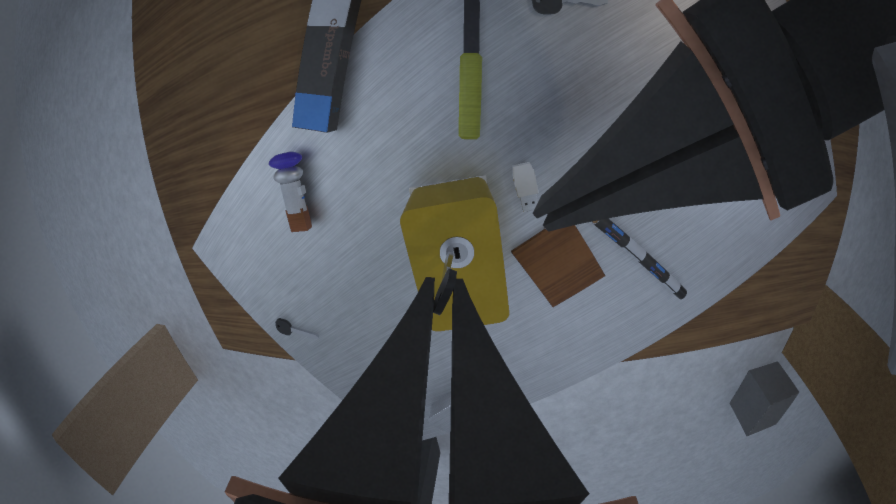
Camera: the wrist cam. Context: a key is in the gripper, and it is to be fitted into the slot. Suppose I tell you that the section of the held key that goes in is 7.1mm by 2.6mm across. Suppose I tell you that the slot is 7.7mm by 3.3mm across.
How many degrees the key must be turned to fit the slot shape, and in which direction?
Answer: 33° counterclockwise
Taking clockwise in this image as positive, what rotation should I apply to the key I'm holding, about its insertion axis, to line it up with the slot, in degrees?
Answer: -33°
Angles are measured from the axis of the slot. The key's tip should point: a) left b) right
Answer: a
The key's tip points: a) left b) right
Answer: b
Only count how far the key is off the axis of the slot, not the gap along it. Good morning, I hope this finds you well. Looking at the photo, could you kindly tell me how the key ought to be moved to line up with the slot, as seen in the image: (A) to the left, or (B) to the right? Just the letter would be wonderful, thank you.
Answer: B
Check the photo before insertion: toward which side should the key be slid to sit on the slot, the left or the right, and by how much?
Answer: The right, 4.2 mm
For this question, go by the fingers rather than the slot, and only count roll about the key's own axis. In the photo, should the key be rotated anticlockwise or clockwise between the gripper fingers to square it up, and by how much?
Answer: It should be rotated 20° anticlockwise between the fingers.
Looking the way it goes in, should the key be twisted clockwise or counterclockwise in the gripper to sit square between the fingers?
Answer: It should be twisted counterclockwise in the gripper.
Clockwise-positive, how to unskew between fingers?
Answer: -20°
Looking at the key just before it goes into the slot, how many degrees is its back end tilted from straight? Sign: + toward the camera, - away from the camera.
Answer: +2°
